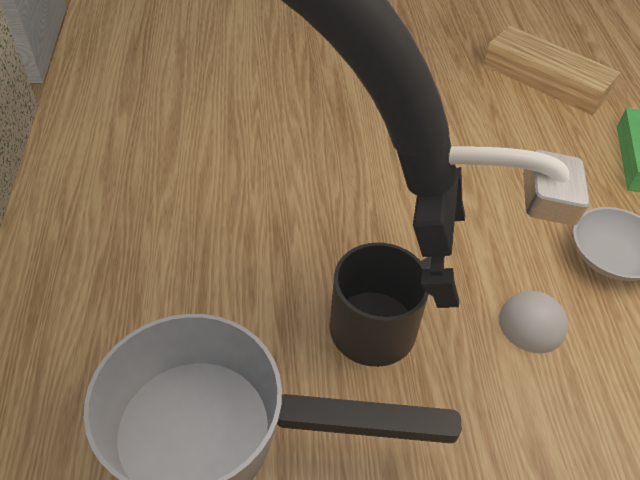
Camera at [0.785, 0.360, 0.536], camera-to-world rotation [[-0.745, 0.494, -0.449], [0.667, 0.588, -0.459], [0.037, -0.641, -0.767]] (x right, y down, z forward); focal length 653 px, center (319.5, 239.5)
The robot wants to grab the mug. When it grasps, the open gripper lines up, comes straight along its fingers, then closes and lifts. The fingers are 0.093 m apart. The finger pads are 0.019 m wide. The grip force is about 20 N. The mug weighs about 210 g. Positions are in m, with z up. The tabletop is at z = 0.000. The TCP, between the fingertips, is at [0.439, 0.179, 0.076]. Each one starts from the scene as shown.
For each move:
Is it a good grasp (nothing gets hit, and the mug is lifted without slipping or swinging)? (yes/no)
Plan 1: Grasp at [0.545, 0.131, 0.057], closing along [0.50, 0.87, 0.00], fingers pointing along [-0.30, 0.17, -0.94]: no
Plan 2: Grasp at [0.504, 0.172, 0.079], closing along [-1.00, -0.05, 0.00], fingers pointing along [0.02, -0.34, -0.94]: no
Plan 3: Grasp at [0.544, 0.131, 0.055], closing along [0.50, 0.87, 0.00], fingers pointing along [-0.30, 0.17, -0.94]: no
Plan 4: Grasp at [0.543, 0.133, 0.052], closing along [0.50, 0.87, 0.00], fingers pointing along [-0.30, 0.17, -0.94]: no
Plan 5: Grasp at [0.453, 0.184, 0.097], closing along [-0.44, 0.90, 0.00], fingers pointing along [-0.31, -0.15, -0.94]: no
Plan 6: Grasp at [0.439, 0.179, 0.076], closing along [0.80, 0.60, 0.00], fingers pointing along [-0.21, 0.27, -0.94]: no
